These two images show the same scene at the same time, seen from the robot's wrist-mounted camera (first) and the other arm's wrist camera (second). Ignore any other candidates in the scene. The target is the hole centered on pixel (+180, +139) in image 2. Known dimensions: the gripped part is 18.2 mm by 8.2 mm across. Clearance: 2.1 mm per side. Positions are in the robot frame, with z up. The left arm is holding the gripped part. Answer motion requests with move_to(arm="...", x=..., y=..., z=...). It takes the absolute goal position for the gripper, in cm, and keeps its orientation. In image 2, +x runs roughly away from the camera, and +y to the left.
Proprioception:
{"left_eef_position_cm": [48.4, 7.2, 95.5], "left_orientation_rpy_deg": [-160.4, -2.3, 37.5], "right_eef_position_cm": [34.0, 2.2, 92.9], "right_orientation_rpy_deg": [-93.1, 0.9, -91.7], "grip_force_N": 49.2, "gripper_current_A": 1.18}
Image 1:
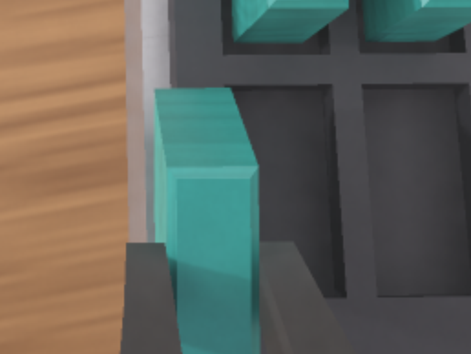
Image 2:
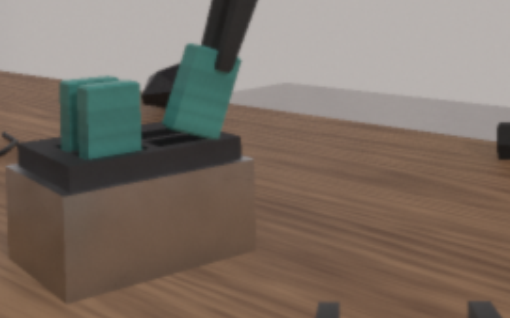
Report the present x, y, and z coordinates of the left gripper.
[48.4, 7.2, 95.5]
